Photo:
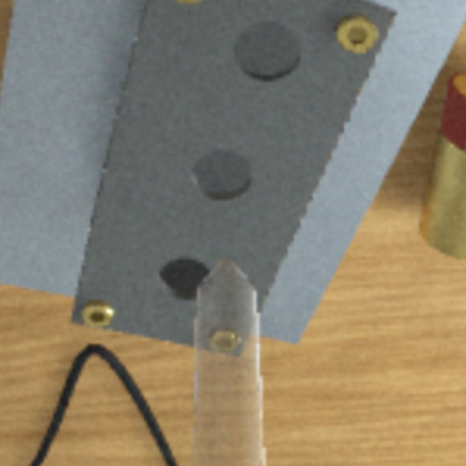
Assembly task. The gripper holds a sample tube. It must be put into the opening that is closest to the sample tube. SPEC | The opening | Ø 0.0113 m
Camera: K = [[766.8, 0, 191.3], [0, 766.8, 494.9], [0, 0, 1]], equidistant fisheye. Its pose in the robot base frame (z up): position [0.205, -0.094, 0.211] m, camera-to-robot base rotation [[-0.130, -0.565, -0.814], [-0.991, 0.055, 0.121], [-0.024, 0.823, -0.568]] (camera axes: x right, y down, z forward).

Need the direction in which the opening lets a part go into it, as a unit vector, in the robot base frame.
[0.00, 0.00, -1.00]
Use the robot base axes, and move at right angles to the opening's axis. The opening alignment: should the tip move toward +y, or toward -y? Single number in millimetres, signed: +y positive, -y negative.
1
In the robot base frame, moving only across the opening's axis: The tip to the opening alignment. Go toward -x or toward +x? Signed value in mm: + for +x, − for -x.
-4
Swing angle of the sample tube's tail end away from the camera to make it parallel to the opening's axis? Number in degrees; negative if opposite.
0
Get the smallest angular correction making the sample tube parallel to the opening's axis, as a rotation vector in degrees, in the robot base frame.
[0, 0, 0]
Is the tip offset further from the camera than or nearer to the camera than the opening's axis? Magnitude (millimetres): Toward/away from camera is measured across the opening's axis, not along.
4 mm nearer
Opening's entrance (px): [222, 175]
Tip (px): [226, 263]
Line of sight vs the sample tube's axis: 38°
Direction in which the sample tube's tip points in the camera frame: [0.02, -0.83, 0.56]
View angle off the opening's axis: 32°
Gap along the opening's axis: 32 mm
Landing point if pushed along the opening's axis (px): [224, 157]
